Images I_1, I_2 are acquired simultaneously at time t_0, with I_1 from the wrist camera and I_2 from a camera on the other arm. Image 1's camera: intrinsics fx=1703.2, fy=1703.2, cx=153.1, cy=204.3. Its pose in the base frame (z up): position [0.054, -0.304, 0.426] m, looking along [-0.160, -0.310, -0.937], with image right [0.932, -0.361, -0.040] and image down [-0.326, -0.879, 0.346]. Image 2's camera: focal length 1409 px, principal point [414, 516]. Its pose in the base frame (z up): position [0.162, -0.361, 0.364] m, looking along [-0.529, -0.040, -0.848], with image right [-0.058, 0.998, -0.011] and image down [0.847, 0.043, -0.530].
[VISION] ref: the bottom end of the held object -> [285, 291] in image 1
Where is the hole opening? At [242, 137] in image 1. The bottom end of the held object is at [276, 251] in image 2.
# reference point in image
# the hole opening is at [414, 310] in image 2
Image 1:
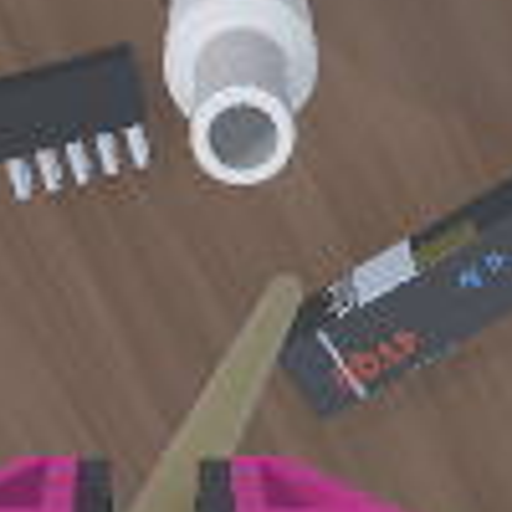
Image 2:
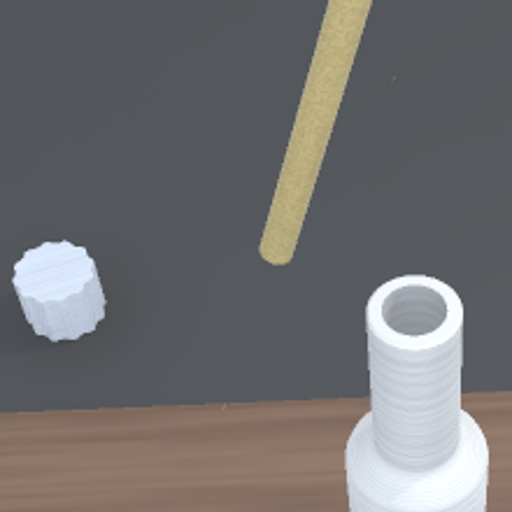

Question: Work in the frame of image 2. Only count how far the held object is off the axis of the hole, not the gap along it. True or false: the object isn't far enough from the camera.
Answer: False
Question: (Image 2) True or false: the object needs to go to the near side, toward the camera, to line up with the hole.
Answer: True
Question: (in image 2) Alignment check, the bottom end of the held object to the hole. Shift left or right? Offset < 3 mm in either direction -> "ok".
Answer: Right
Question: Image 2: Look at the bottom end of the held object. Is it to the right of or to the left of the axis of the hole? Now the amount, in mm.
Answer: 18.6 mm left
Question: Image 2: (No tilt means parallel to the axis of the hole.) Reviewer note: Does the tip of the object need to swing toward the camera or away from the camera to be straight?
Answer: The tip needs to swing 2.0° toward the camera.
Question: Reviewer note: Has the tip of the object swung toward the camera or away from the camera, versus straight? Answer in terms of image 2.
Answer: The tip has swung 2.0° away from the camera.
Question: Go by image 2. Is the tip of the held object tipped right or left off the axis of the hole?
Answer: Left
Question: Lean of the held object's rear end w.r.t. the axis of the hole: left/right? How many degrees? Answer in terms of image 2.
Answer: 16.5° right
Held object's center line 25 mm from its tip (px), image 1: [270, 320]
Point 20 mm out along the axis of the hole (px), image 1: [244, 187]
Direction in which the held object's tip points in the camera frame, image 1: [0.15, -0.08, 0.99]
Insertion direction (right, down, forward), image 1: [0.04, -0.35, 0.94]
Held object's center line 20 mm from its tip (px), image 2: [307, 146]
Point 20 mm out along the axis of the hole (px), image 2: [412, 209]
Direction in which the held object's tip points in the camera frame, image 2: [-0.27, 0.50, 0.82]
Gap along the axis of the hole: 10.0 mm
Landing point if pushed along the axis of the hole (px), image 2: [282, 299]
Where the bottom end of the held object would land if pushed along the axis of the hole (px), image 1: [283, 263]
